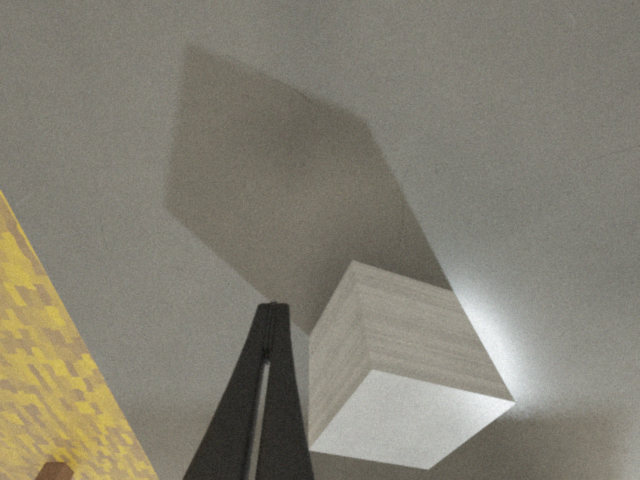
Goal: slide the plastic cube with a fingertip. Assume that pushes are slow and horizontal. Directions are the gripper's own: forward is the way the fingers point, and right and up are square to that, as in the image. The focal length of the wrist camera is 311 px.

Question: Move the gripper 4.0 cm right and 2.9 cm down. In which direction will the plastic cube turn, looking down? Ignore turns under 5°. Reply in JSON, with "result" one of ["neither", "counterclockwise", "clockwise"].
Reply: {"result": "clockwise"}
